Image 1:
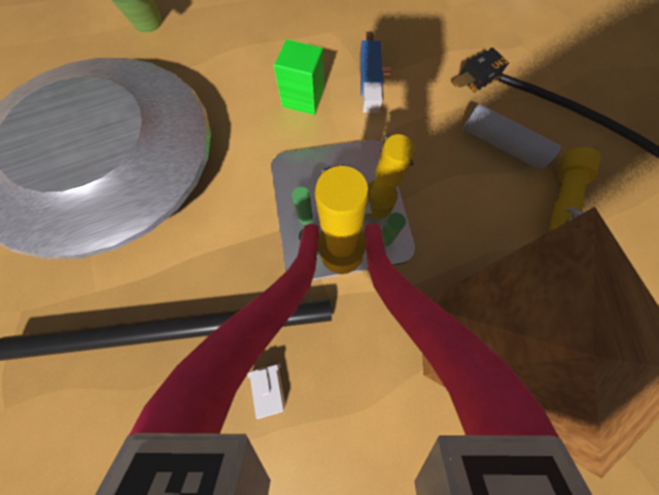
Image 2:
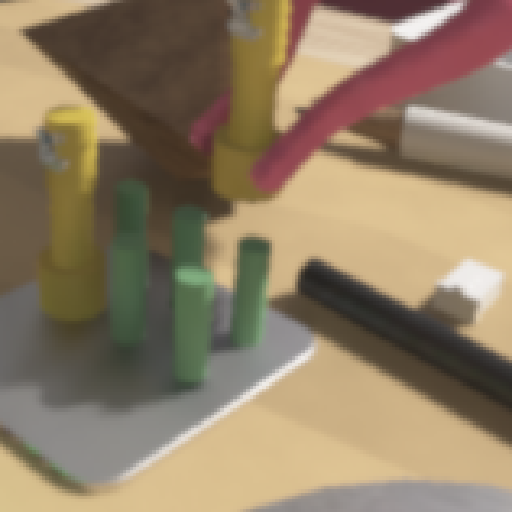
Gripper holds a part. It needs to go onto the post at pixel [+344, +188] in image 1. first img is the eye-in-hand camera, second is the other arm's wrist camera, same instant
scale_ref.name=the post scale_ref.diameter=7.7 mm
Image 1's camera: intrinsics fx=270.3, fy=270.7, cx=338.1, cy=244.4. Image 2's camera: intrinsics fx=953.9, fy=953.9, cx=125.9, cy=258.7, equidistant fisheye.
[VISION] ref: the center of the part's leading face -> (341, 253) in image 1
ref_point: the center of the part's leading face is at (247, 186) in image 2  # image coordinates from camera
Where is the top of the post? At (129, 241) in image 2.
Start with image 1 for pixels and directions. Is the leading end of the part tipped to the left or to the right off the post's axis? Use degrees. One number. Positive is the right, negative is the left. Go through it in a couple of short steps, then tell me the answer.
Leading end at (341, 253)
30 mm back along its center line: (341, 222)
If it were straight, that would be at (346, 225)
The difference has a component of 5.2 px to the left
At about 3.62 px/mm, that's 5.2 / 3.62 = 1.4 mm
Its back end leans asin(1.4 / 30) = 3° that way, so its leading end points to the right
Answer: 3
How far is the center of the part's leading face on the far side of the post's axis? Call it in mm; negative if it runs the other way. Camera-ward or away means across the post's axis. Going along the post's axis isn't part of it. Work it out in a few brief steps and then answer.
Image 1: leading end at (341, 253), post at (344, 188)
Image 2: leading end at (247, 186), post at (129, 241)
Let g be the gap along the axis, d the offset away from image 1's camera, and s the offset to the right in image 1
s ≈ 2.4 mm
In image 1 it looks -24.3 mm out along the axis: 0.48 g + 0.88 d - 0.02 s = -24.3
In image 2 it looks 13.0 mm out along the axis: 0.88 g - 0.22 d + 0.43 s = 13.0
Solving: g = 5.9 mm, d = -30.8 mm
Answer: -30.8
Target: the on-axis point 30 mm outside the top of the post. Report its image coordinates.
(348, 143)
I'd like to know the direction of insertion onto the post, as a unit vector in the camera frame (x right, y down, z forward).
[-0.03, 0.29, 0.96]
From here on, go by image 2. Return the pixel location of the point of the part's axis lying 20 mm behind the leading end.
(253, 105)
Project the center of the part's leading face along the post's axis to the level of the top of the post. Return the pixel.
(245, 209)
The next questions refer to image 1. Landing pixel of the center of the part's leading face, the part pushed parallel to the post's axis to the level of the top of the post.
(341, 257)
